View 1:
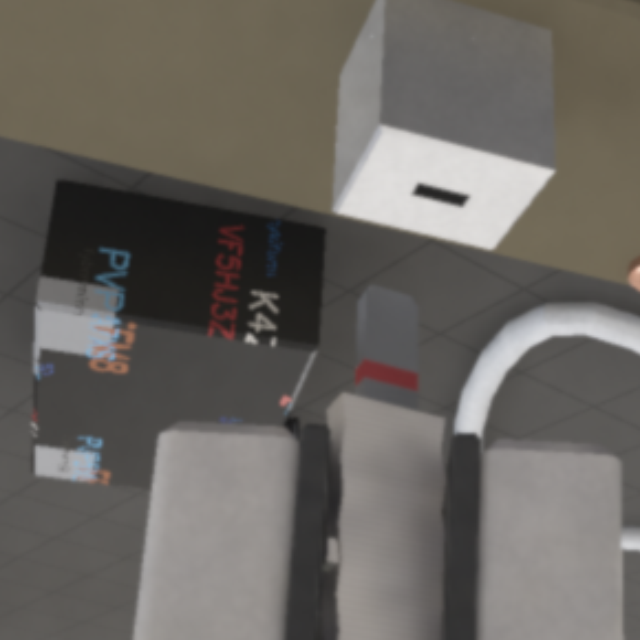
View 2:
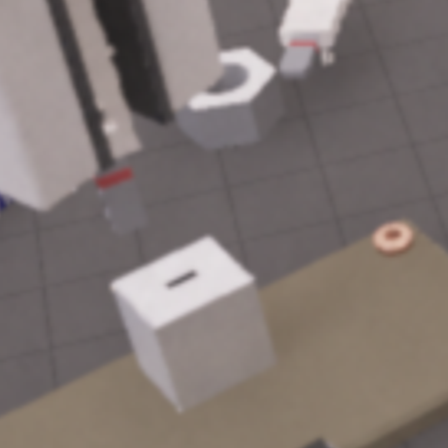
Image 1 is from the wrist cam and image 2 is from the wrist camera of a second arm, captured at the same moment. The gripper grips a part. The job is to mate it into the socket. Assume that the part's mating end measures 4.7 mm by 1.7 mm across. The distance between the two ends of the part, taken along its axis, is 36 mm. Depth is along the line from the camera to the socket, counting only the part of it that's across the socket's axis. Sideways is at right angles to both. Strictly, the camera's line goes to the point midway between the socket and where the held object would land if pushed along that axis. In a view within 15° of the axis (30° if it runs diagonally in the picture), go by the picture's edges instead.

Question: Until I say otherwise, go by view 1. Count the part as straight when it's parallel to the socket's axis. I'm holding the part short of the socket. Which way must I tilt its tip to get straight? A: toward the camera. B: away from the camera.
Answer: A
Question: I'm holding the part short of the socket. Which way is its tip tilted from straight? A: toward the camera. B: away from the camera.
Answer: B
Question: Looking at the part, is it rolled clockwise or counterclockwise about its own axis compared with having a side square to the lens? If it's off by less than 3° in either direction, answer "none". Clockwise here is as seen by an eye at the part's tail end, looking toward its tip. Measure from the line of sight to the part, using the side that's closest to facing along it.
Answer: clockwise
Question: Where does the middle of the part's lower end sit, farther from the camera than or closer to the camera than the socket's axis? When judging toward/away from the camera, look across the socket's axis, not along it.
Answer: closer
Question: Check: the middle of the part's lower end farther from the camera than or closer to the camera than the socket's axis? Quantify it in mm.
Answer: closer, 1 mm
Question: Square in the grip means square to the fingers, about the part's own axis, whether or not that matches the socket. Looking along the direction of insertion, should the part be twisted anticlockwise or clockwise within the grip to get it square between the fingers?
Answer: anticlockwise
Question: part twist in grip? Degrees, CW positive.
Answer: +25°
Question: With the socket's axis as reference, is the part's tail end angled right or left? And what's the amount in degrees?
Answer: right, 1°
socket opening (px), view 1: (440, 195)
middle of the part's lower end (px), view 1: (387, 294)
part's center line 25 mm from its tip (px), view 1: (384, 576)
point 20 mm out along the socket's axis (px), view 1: (437, 400)
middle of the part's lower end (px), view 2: (131, 228)
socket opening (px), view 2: (181, 279)
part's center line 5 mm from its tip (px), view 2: (120, 196)
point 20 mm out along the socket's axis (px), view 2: (142, 158)
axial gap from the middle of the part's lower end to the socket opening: 11 mm
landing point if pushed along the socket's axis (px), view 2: (153, 293)
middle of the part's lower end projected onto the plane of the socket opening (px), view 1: (391, 183)
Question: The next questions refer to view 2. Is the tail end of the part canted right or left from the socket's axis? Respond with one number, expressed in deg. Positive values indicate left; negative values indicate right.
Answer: +1
